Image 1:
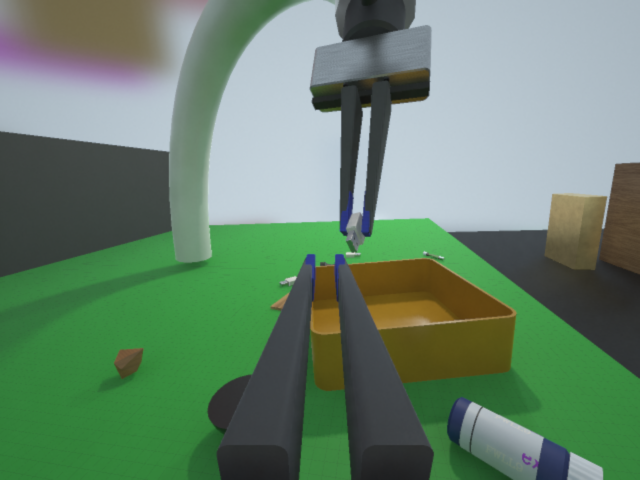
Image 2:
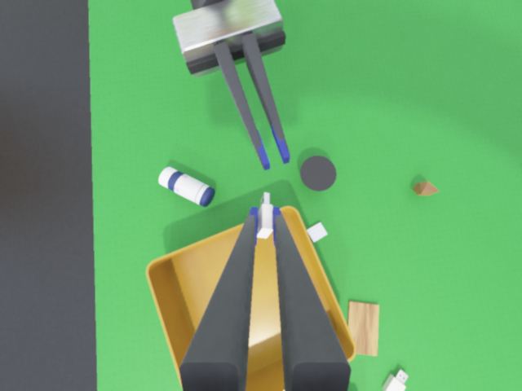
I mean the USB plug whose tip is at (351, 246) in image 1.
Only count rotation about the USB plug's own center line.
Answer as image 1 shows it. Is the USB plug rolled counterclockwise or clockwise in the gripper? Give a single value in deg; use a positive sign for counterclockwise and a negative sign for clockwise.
16

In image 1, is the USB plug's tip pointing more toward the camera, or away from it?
toward
